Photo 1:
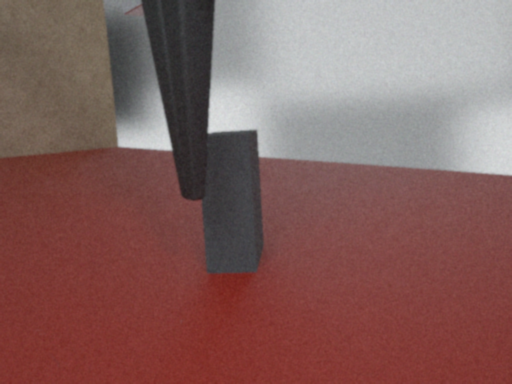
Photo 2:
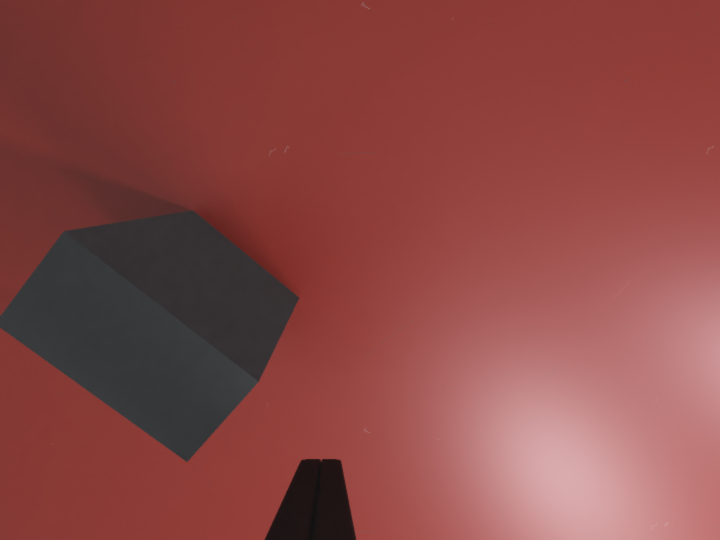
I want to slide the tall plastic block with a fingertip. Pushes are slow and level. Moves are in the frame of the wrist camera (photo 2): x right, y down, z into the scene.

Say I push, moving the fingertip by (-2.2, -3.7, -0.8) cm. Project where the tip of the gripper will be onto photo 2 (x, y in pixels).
(243, 351)

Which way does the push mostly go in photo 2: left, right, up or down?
up

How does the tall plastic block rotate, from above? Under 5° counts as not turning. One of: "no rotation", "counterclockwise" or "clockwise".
counterclockwise

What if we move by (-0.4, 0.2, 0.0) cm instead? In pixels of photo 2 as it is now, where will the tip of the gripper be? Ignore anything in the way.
(309, 473)

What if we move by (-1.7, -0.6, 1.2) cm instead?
(273, 432)
